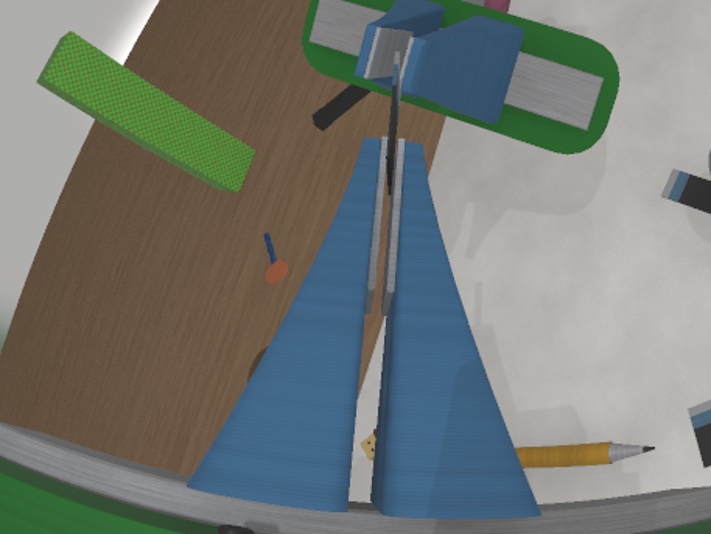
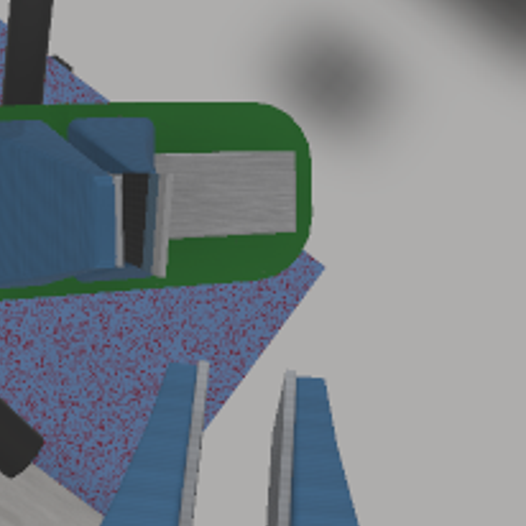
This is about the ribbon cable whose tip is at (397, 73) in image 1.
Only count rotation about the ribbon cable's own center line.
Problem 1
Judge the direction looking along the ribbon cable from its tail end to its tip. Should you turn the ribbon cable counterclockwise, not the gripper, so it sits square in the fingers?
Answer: No
